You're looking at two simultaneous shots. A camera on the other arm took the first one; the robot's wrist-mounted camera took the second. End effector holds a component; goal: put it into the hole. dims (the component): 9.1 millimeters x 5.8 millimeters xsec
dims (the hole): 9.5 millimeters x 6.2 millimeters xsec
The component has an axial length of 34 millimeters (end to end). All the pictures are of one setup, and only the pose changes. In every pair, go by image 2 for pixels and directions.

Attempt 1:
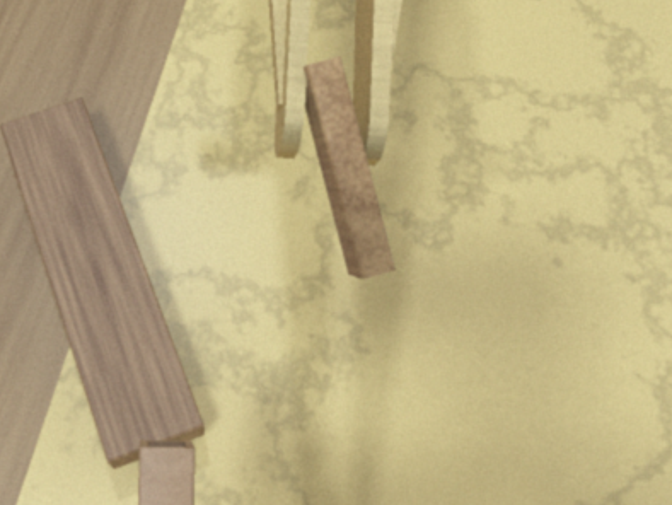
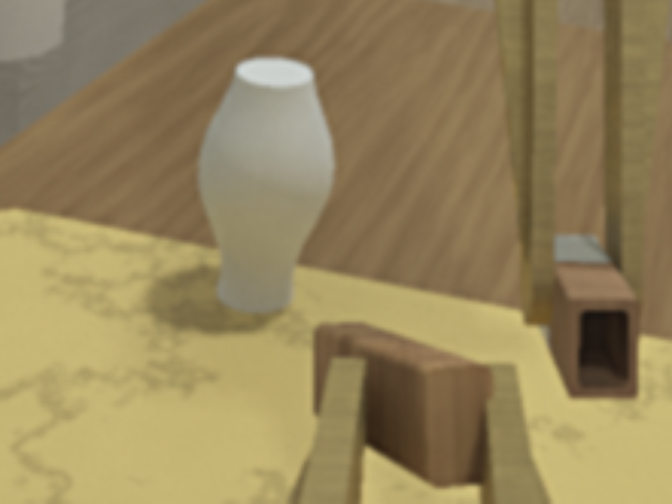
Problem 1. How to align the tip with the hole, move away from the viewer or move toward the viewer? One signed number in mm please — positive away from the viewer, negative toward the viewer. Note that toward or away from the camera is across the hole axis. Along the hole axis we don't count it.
16.5

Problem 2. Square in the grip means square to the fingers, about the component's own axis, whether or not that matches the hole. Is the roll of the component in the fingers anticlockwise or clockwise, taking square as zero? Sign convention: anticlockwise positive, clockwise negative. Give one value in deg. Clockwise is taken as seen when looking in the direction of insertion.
3

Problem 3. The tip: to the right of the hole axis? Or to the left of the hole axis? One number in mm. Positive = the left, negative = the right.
28.5

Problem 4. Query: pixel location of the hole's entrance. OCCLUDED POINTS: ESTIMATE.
[603, 349]

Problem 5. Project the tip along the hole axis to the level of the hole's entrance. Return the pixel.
[340, 289]

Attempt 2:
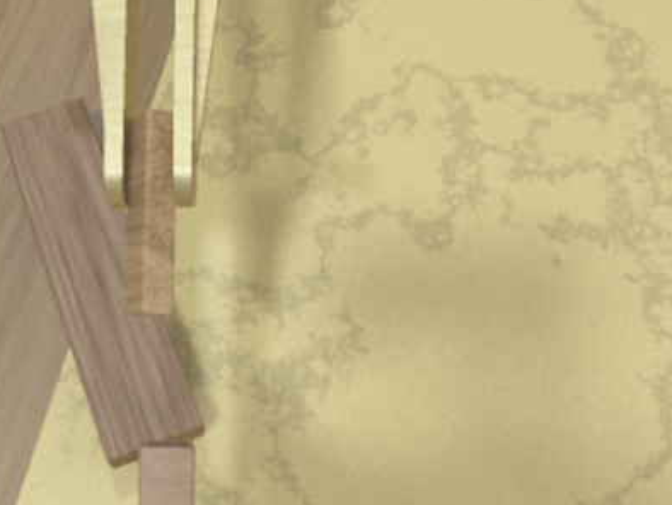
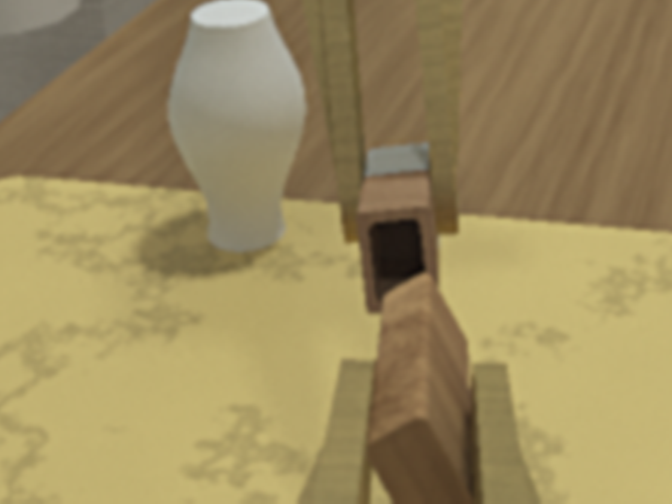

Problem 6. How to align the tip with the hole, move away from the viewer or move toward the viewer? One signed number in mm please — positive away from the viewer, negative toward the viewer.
0.5

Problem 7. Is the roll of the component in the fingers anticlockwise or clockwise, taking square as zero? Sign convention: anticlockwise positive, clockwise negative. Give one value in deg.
31

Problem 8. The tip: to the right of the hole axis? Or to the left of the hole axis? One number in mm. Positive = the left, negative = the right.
-3.4

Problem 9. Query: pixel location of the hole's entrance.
[397, 260]

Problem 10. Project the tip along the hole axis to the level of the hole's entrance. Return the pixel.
[427, 257]

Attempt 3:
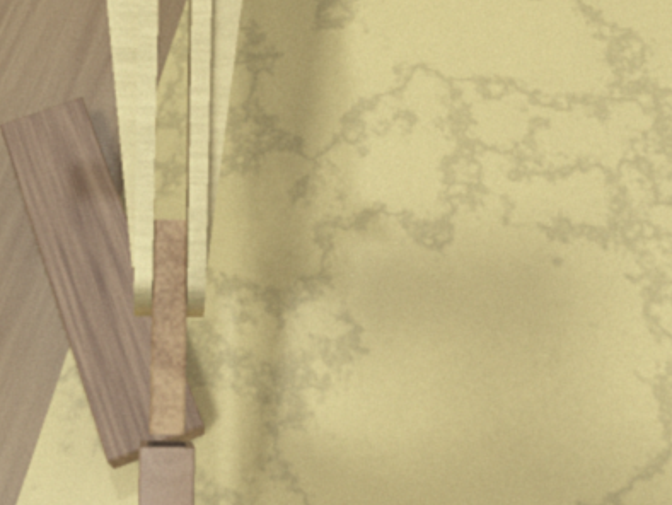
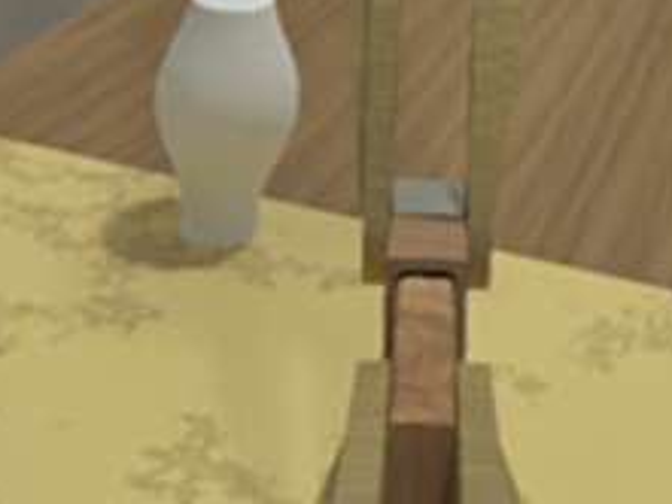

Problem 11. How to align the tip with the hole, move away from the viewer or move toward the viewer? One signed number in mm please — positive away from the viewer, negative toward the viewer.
0.0

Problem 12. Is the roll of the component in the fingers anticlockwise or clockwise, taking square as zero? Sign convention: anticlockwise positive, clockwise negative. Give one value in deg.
0

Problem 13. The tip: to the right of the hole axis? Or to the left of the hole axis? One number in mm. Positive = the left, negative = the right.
0.0

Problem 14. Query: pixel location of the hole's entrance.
[425, 316]

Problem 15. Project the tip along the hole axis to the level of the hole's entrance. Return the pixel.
[425, 316]

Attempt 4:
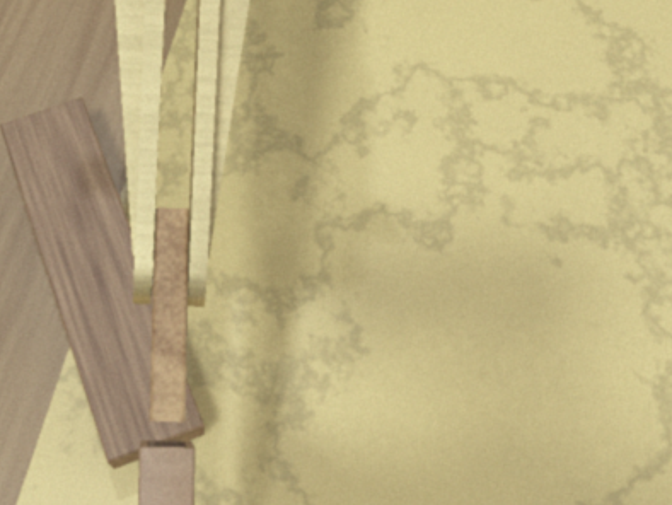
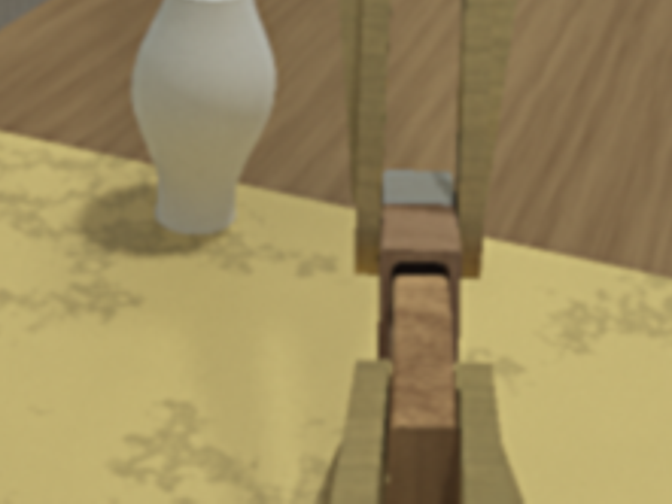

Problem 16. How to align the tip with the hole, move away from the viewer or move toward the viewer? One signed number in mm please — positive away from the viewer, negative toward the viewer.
0.0

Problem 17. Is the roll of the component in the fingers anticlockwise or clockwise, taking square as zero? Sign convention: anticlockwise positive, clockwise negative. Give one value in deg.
0

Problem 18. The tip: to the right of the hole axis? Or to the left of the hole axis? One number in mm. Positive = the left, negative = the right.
0.0

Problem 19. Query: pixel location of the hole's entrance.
[419, 306]

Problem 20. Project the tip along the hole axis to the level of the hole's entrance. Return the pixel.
[419, 306]

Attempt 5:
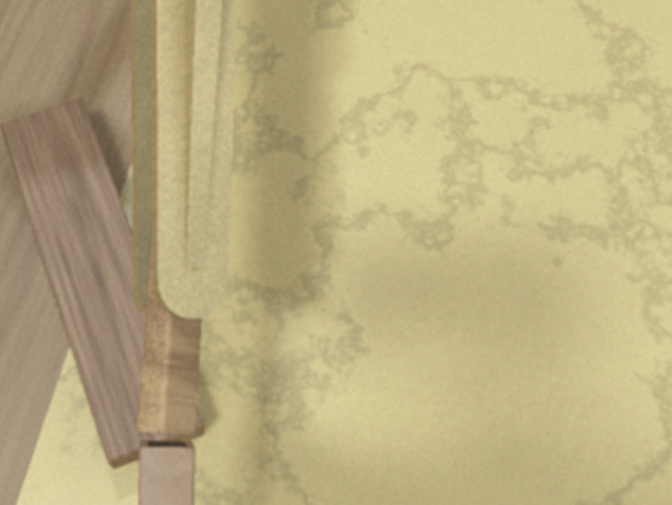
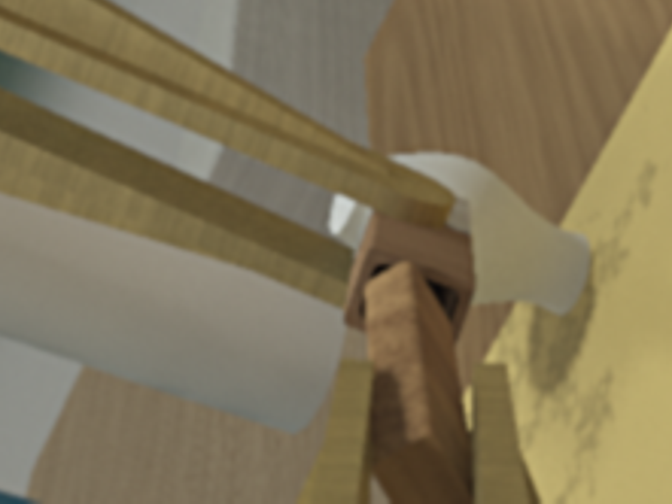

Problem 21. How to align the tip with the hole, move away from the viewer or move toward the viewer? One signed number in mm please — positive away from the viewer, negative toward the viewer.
0.2

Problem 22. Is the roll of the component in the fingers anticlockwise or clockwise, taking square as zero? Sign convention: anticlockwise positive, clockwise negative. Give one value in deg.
32

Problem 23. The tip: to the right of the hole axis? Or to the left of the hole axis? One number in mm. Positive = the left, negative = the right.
0.1

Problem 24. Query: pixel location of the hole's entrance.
[409, 304]

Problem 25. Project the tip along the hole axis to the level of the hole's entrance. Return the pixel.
[408, 302]
